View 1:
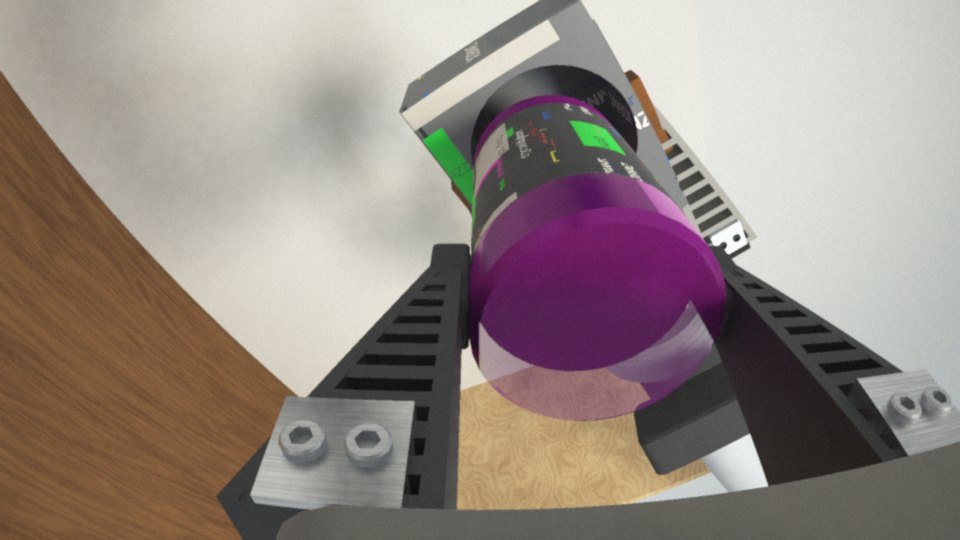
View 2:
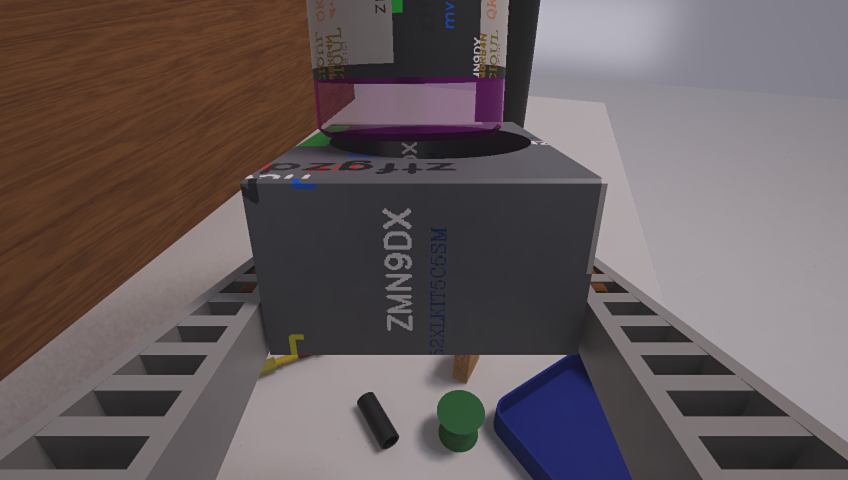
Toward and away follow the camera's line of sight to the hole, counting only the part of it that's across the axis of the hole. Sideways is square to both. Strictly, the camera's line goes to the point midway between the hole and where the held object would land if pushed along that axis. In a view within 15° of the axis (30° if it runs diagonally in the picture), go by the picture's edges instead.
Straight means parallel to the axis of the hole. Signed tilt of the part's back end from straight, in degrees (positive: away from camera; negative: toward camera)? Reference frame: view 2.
+4°

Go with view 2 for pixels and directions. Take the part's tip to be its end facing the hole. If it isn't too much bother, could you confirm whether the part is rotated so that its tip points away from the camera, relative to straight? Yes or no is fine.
No

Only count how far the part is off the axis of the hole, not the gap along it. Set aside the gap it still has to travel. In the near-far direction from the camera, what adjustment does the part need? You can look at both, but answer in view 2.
Move it farther from the camera.

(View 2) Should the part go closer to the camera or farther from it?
Farther

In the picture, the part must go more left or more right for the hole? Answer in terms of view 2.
More right
